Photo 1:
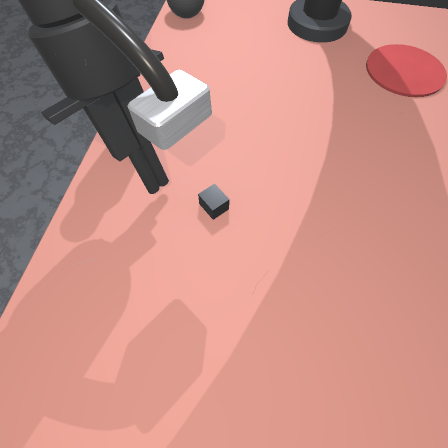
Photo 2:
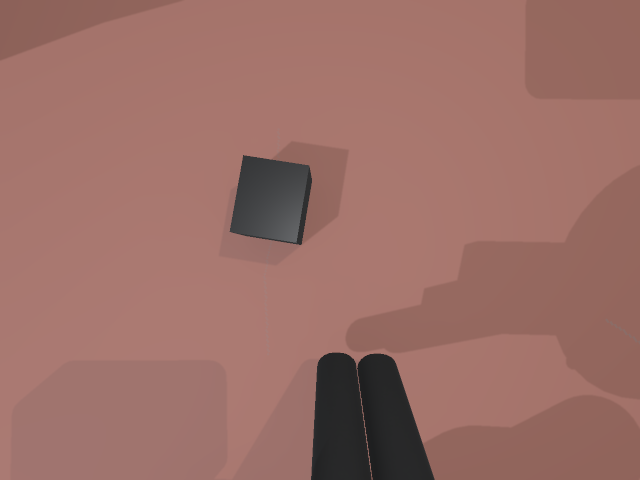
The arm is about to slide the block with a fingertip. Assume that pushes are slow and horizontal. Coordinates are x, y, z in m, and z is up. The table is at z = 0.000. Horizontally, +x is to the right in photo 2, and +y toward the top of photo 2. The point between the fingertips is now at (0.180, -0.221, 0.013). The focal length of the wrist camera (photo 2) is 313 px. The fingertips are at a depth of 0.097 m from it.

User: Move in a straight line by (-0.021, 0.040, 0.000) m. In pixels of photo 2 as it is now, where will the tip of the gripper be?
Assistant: (291, 236)

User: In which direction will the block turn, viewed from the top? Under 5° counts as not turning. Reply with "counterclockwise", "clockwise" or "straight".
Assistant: straight

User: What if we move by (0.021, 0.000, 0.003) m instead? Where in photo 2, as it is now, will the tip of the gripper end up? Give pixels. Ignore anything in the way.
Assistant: (426, 370)

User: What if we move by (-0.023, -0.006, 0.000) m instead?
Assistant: (283, 383)

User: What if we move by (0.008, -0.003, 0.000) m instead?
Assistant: (384, 377)

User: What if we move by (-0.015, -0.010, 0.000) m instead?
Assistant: (307, 398)
